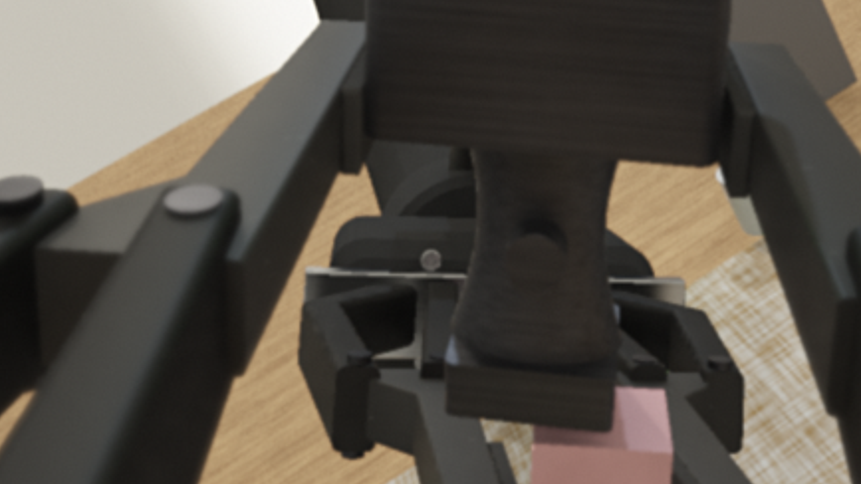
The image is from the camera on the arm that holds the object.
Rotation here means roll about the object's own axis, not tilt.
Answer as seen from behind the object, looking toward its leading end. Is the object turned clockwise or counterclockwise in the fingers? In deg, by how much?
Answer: 4° clockwise
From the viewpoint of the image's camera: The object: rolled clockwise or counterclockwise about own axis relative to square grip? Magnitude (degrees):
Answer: 4° clockwise
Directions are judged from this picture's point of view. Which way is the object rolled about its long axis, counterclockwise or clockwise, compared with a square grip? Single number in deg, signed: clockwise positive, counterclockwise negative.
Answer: +4
